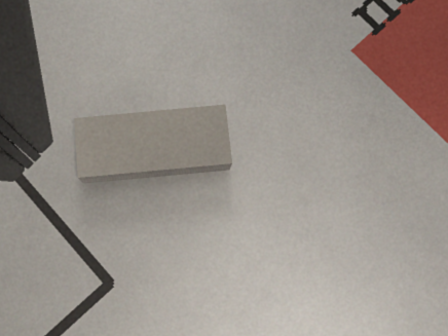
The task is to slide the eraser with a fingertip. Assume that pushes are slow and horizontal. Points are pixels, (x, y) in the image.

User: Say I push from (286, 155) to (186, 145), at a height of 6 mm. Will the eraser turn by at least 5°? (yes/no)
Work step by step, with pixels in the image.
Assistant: In the image, it goes mostly left.
The center of mass is at (153, 144).
The push's line passes through the center of mass.
Pushing left, through the center of mass, slides it with almost no turn.
Answer: no
